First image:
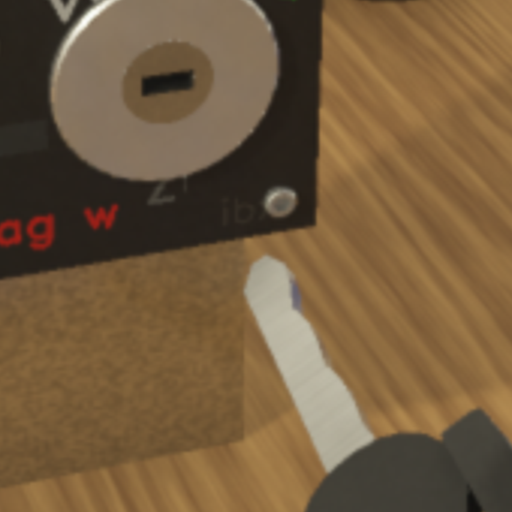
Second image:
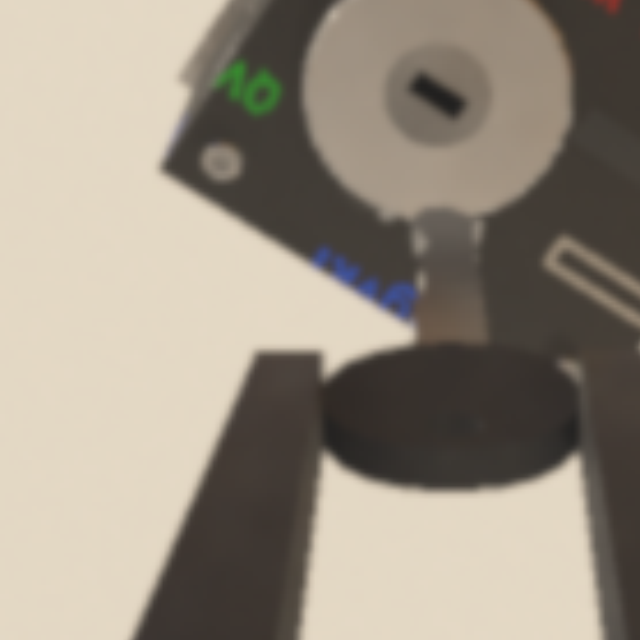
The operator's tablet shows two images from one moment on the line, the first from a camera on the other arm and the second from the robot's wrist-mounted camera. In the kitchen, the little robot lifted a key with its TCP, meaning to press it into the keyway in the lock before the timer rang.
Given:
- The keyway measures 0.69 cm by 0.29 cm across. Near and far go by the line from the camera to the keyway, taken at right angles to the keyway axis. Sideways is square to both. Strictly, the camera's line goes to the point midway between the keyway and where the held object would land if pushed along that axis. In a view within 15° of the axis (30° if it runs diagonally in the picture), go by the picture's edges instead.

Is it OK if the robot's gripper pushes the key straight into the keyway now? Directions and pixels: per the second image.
Not yet. Twist the key 34 degrees clockwise, as seen from its tail end. Then guide it straight in.
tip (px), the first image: [264, 265]
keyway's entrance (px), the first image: [167, 82]
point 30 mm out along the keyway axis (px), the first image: [234, 209]
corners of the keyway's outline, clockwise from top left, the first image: [141, 76], [193, 69], [193, 88], [142, 96]
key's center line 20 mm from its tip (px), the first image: [317, 377]
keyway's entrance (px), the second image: [437, 95]
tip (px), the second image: [437, 218]
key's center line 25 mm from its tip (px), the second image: [444, 319]
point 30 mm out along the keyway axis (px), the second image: [437, 181]
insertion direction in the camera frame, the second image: [0.00, -0.34, 0.94]
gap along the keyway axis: 41.4 mm
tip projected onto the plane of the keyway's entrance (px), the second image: [438, 93]
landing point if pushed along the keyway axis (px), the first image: [168, 84]
